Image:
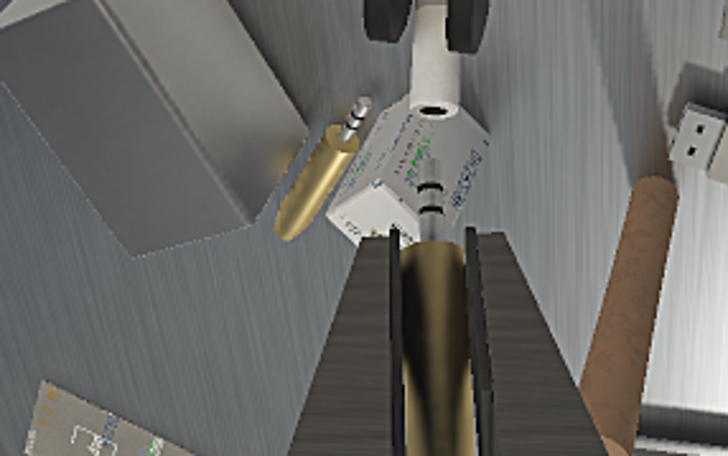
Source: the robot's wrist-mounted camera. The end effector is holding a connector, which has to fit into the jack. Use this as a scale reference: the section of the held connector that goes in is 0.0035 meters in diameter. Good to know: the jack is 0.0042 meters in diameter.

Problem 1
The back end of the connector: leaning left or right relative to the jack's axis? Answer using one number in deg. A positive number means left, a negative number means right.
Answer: -5

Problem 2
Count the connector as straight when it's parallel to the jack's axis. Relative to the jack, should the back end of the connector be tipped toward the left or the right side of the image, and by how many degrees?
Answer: Toward the left side, 5 degrees

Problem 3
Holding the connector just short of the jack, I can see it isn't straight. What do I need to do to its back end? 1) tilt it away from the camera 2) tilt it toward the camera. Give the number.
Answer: 1

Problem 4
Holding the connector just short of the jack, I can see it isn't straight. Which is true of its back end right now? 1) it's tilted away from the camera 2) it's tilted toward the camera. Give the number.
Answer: 2

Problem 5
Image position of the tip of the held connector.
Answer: (428, 160)

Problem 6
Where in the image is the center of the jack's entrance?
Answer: (433, 111)

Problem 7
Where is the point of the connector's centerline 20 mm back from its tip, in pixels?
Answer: (434, 293)

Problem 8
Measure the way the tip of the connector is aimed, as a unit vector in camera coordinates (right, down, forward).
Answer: [-0.03, -0.88, 0.47]

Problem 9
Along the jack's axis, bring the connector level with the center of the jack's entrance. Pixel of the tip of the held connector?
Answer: (430, 118)
